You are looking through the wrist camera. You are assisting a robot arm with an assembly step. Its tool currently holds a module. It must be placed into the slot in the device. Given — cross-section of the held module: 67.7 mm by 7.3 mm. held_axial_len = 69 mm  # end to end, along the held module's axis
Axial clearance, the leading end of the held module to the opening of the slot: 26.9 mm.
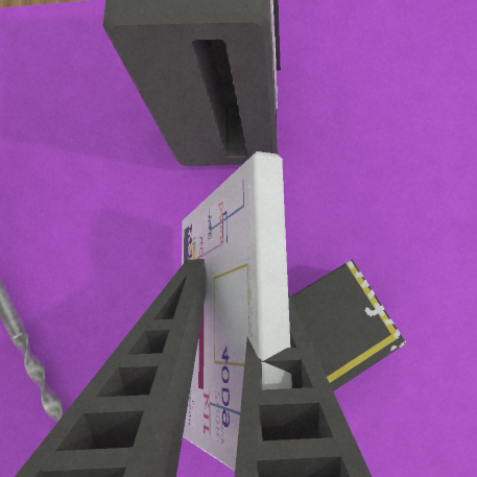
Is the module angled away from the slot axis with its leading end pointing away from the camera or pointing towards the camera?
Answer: Towards
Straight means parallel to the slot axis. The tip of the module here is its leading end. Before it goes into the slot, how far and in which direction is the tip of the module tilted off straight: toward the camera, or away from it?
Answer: 4° toward the camera
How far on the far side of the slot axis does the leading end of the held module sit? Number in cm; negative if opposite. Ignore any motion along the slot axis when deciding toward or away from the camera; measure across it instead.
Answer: -0.12
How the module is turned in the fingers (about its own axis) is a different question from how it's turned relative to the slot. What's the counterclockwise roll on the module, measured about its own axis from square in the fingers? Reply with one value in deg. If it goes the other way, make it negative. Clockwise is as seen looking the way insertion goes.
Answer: -25
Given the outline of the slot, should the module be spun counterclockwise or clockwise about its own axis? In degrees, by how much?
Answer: Counterclockwise, 25 deg
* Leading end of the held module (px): (222, 191)
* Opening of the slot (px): (225, 111)
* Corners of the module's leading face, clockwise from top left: (185, 217), (256, 151), (276, 153), (200, 218)
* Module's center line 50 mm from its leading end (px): (224, 376)
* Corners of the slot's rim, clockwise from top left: (191, 40), (224, 39), (248, 156), (226, 157)
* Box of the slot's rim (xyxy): [191, 39, 248, 157]
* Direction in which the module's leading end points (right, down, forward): [-0.05, -0.96, 0.27]
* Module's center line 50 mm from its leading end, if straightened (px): (221, 376)
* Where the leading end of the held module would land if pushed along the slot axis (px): (223, 109)
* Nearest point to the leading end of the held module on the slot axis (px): (225, 193)
